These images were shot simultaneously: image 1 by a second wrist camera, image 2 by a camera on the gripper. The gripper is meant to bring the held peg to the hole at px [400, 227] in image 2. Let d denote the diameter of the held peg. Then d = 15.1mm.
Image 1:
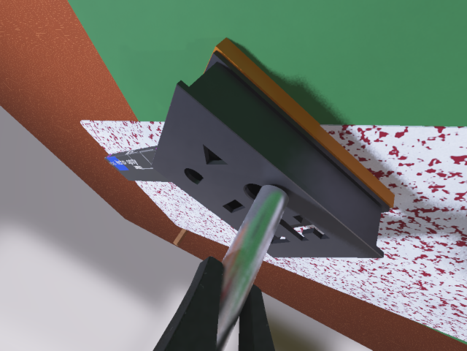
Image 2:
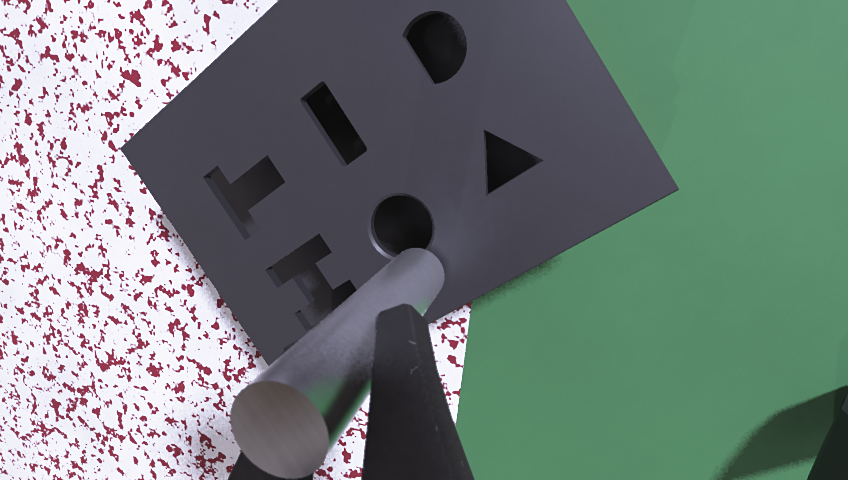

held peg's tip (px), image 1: (274, 194)
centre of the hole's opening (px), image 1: (258, 195)
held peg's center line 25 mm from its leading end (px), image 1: (253, 237)
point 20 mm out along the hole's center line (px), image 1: (243, 225)
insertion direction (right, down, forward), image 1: [0.47, -0.72, 0.51]
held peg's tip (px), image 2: (417, 274)
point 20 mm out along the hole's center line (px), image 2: (375, 246)
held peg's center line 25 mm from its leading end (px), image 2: (388, 307)
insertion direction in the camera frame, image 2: [0.25, -0.24, 0.94]
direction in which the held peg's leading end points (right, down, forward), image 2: [0.25, -0.23, 0.94]
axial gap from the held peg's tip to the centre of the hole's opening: 0.0022 m
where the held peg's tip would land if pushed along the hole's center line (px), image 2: (419, 272)
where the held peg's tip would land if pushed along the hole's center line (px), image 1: (276, 191)
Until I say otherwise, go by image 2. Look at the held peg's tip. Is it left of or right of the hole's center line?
right
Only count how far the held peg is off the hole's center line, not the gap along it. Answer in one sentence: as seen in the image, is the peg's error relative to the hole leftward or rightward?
Its error is rightward.
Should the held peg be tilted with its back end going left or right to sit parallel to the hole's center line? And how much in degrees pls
0.1° right
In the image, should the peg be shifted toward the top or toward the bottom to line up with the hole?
Toward the top
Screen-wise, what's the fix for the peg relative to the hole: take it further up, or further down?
Take it further up on the screen.
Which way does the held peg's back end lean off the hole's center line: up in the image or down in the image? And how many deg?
0.1° up
